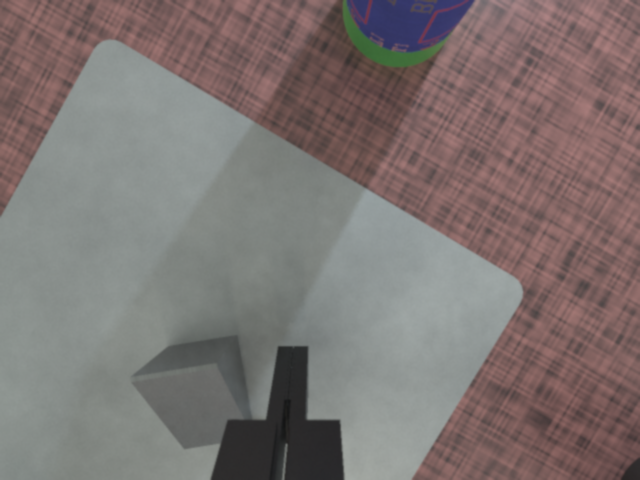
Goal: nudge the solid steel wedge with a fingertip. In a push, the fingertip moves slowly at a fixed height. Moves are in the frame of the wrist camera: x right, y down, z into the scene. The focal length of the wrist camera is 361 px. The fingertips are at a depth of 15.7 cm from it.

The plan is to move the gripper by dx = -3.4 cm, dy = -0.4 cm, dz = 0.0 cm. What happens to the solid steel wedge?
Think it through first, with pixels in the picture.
The push goes from (293, 366) to (215, 357).
In the picture, it goes mostly left.
The center of mass is at (201, 387). Projected to the push's height, it's at (195, 396).
The push's line passes above the center of mass.
Pushing left, above the center of mass, turns it counterclockwise.
Answer: It slides, and turns counterclockwise by about 15° (seen from above).

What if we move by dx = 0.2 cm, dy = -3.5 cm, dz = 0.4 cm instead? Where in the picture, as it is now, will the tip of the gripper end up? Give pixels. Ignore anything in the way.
(298, 285)

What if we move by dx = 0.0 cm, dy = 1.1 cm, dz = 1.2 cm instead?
(295, 381)

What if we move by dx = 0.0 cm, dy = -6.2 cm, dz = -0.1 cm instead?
(293, 224)

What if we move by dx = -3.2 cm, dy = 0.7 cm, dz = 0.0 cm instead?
(219, 381)

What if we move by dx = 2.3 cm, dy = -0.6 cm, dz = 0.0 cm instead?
(346, 352)

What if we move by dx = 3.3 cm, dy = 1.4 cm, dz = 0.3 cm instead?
(367, 396)
